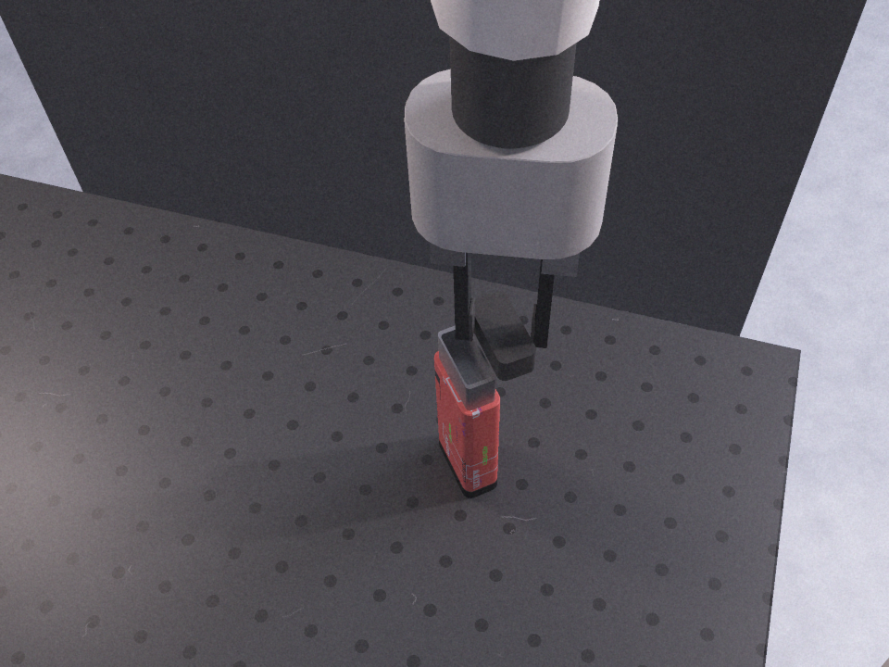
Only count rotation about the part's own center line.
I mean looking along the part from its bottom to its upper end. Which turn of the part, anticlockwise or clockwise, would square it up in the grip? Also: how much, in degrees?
Anticlockwise, 30°
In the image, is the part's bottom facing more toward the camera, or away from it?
Away
